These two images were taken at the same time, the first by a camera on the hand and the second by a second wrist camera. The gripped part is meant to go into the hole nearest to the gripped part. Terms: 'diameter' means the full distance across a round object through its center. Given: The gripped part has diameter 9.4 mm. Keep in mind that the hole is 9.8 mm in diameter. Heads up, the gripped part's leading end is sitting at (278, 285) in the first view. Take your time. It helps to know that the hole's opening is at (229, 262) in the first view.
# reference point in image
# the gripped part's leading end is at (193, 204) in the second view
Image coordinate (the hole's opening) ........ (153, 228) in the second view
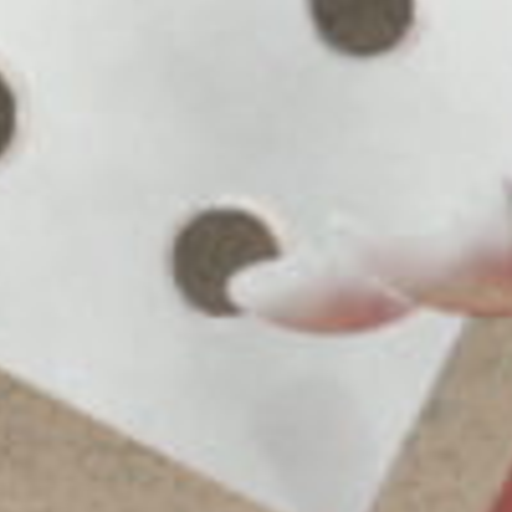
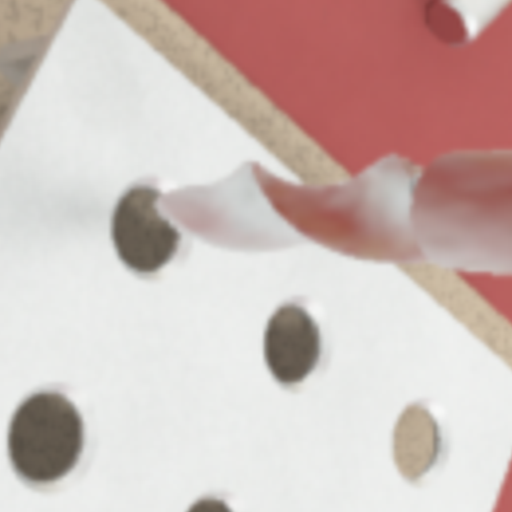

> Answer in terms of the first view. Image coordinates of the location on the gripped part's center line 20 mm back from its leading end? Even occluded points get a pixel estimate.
(393, 264)

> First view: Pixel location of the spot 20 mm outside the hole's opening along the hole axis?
(285, 258)

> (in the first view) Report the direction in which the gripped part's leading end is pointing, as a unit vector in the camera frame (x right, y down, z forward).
[-0.41, 0.08, 0.91]

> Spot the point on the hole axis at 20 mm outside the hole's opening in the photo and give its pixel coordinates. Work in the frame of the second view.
(275, 222)

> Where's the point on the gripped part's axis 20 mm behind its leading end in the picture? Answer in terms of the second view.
(296, 207)

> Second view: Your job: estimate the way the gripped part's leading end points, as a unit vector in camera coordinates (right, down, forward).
[-0.48, -0.07, 0.87]

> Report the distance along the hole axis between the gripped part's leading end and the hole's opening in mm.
9 mm

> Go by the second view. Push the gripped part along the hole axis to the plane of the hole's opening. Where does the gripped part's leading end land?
(139, 208)

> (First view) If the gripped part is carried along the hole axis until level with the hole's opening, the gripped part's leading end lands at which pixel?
(252, 285)

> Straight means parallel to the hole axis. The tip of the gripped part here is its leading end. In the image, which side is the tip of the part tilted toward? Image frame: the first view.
Left

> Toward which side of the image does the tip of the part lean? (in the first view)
Left

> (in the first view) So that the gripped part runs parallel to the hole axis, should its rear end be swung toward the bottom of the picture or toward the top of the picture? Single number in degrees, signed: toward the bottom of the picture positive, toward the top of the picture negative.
4.1

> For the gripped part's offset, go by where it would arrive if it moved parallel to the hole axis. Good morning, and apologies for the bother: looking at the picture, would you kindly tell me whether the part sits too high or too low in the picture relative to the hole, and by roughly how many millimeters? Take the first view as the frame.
Too low, by 2 mm

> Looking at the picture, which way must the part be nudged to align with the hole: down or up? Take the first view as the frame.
Up

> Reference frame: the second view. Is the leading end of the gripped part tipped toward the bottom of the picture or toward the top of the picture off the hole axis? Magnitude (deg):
2.7 deg up

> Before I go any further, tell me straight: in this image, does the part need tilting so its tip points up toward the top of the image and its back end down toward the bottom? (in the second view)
No

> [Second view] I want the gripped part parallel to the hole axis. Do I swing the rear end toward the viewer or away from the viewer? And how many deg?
11.2 deg away

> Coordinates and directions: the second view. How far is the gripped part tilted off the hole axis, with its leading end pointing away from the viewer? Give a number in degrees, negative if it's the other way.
11.2
